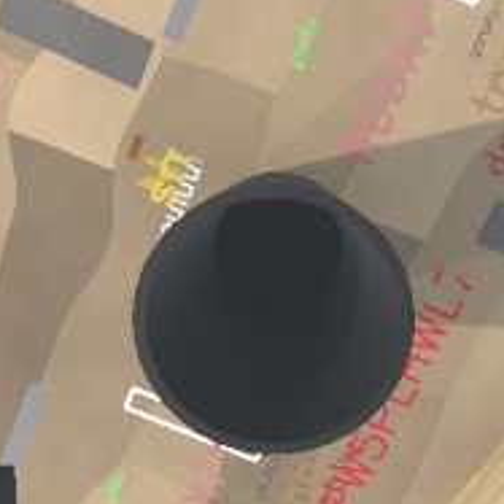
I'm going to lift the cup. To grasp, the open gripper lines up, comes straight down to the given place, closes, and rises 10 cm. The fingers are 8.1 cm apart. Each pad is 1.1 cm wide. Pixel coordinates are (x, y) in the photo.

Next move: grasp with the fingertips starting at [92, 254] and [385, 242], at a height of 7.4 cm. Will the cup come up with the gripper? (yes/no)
no
